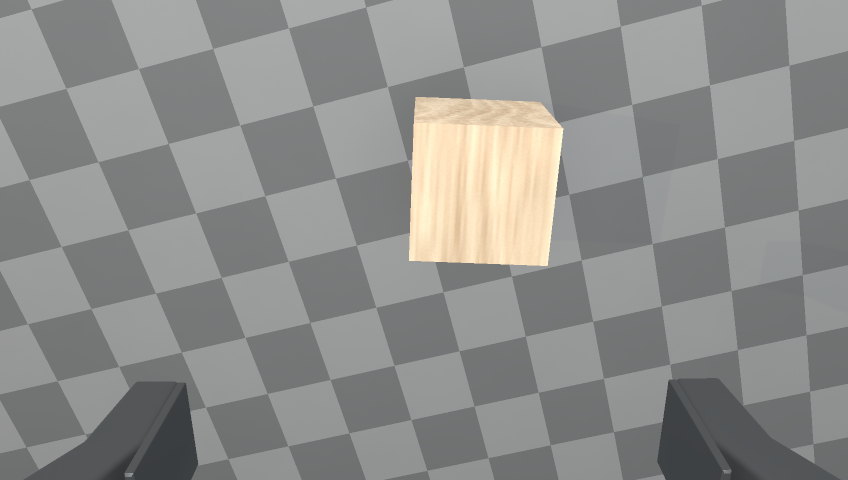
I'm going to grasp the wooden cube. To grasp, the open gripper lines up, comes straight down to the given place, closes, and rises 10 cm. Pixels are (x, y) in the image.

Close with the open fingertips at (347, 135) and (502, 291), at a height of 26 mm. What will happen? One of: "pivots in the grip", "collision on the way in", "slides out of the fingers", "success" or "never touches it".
slides out of the fingers
